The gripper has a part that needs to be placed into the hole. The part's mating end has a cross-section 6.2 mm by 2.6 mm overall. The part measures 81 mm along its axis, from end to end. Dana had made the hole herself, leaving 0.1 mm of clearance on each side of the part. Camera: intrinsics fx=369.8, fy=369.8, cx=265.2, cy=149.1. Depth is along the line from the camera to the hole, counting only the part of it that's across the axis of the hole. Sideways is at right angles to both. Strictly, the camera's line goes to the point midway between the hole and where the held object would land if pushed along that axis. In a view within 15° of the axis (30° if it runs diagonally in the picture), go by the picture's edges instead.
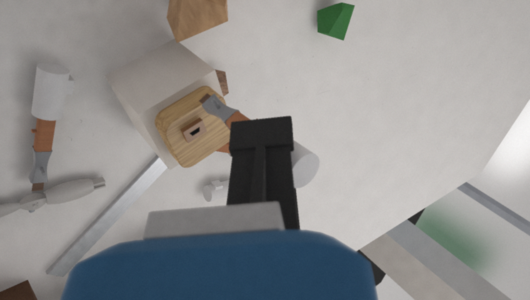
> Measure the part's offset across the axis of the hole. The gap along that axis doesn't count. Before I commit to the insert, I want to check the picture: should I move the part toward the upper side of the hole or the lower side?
Move it toward the lower side in the picture.
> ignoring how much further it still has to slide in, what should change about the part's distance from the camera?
make it farther
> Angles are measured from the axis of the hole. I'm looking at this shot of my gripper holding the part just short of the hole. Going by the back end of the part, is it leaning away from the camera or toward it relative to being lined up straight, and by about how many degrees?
Toward the camera, 7°
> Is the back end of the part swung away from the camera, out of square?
No
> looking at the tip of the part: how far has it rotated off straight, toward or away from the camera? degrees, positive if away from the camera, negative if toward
+7°
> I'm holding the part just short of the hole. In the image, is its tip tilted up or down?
Down
